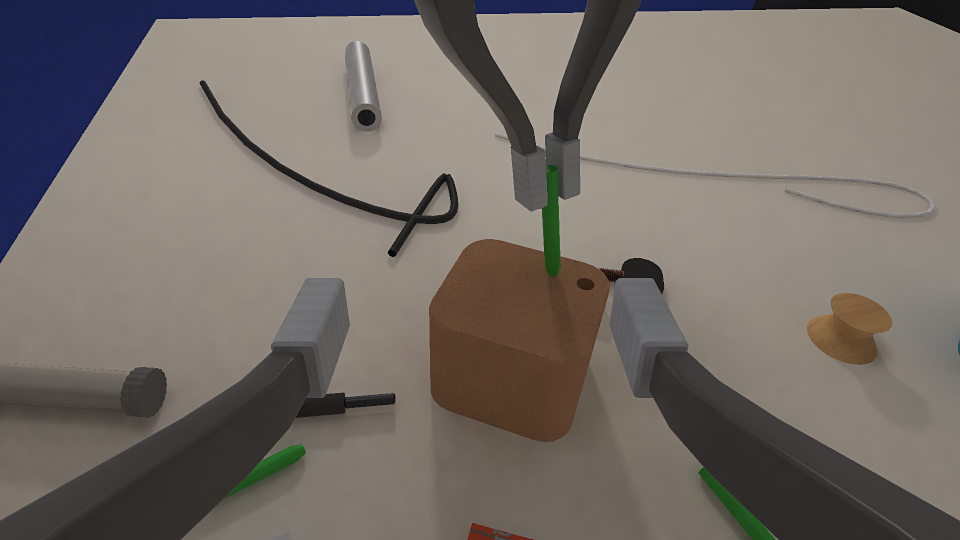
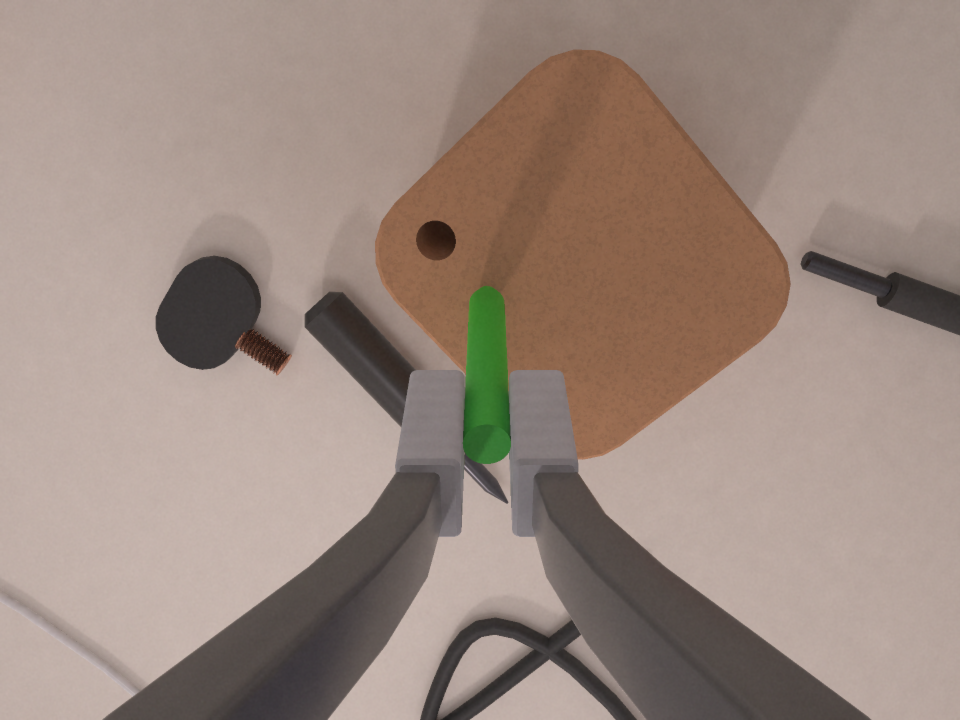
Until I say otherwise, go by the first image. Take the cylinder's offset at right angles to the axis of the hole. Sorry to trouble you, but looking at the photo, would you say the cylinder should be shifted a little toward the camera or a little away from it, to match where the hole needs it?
toward
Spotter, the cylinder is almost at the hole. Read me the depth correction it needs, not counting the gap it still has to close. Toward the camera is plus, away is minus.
+1.0 mm
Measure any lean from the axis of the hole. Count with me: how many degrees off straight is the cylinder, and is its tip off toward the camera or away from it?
4 degrees, toward the camera.
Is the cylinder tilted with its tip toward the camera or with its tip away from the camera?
It's tilted 4° with its tip toward the camera.
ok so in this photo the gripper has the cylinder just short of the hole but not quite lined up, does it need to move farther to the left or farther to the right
farther to the right
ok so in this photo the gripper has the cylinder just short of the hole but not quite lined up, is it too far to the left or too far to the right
too far to the left
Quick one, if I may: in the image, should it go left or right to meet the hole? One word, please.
right
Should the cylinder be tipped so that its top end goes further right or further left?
right
